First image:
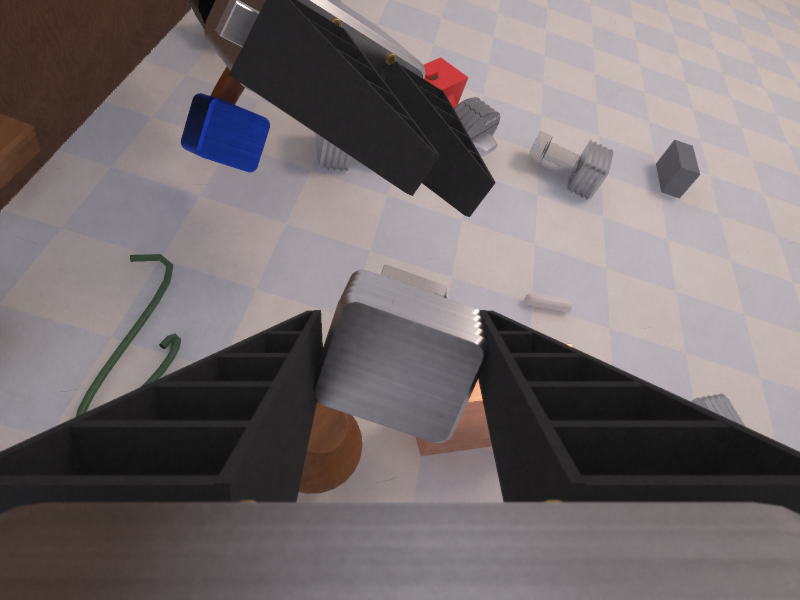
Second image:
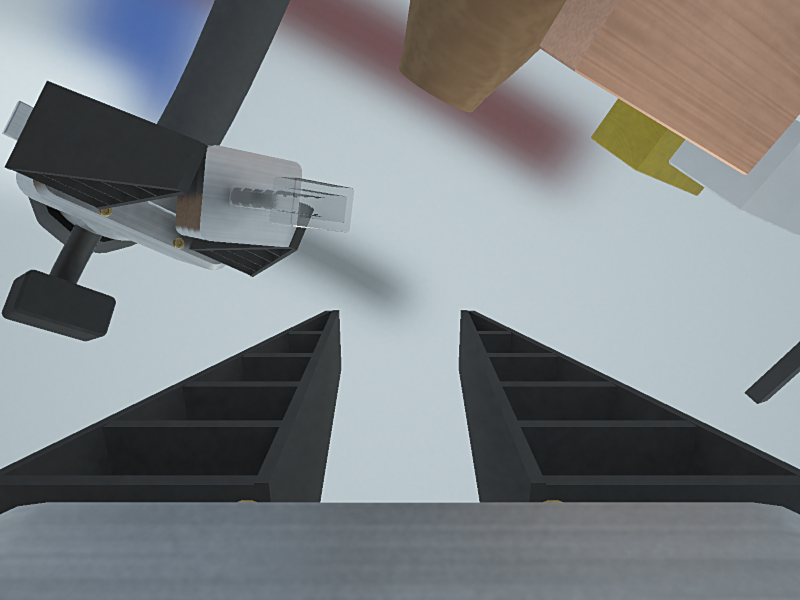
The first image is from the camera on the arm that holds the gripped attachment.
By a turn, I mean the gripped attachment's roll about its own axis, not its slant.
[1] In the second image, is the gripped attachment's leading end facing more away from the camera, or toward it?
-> toward
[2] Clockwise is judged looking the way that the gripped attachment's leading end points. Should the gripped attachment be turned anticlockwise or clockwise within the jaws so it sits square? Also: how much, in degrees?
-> anticlockwise, 19°
